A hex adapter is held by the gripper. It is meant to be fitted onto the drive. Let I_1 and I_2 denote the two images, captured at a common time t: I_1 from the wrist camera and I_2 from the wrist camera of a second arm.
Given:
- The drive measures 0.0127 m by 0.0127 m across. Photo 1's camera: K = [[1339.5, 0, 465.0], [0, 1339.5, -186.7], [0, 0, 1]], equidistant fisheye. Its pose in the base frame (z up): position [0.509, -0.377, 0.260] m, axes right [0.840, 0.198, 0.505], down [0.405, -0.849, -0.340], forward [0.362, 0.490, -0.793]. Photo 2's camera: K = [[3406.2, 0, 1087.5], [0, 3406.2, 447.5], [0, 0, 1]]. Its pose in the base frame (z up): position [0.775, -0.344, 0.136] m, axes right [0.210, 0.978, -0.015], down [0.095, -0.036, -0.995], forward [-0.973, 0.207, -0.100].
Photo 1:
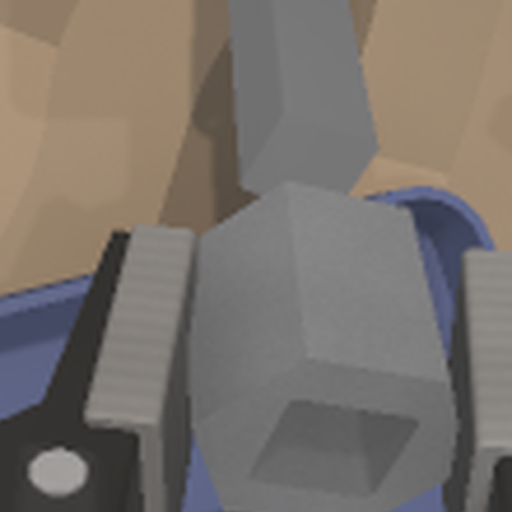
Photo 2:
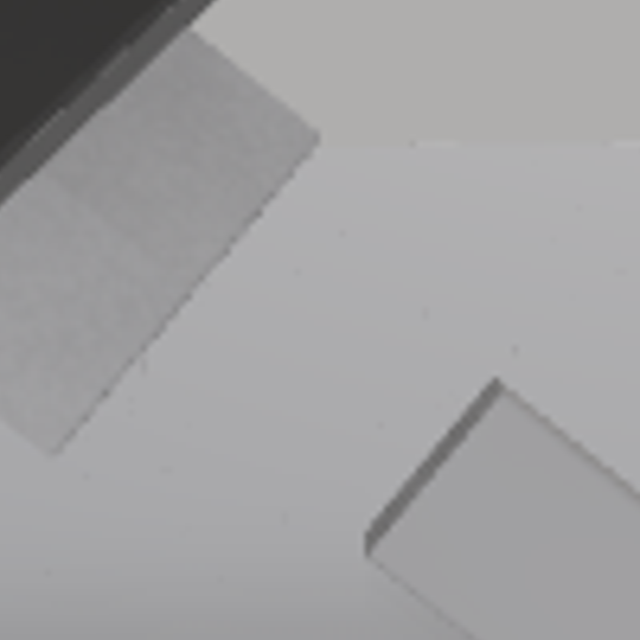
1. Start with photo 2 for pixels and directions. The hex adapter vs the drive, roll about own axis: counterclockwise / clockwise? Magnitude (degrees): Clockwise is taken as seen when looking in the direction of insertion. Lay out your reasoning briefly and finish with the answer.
Across its leading end, its midline runs from (53,459) to (316,146)
Matched to the drive, that would run from (54,457) to (316,145)
So it's rolled about 7° counterclockwise
Answer: counterclockwise, 7 deg
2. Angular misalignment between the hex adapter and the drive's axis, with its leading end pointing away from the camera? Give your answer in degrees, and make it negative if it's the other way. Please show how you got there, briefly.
If it were straight, the hex adapter would be seen about 90° from end-on
It's seen about 90° from end-on
Its rear end leans 90 - 90 = 0°
Answer: 0
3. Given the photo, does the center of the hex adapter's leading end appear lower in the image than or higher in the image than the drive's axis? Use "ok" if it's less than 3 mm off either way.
ok
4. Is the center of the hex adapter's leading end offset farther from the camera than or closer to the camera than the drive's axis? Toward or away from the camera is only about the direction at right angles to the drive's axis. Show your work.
Photo 2: leading end at (186,301), drive at (431,464)
Photo 1: leading end at (307,273), drive at (309,166)
Let g be the gap along the axis, d the offset away from photo 2's camera, and s the offset downward in photo 2
s ≈ 1.4 mm
In photo 2 it looks 17.3 mm out along the axis: 1.0 g + 0.08 d = 17.3
In photo 1 it looks -1.8 mm across the axis (right is positive): -0.87 d - 0.5 s = -1.8
Solving: g = 17.2 mm, d = 1.3 mm
Answer: farther
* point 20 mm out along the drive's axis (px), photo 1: (326,284)
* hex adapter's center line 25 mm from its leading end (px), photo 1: (332,451)
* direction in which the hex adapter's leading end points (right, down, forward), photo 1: [-0.18, -0.42, 0.89]
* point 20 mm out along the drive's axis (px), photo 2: (164,253)
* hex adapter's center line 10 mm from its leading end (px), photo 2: (49,193)
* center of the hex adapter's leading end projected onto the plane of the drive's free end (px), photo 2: (415,481)
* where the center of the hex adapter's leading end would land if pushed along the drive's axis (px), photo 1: (294,172)
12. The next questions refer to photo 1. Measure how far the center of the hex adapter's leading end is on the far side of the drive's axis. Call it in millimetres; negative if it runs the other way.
+0.6
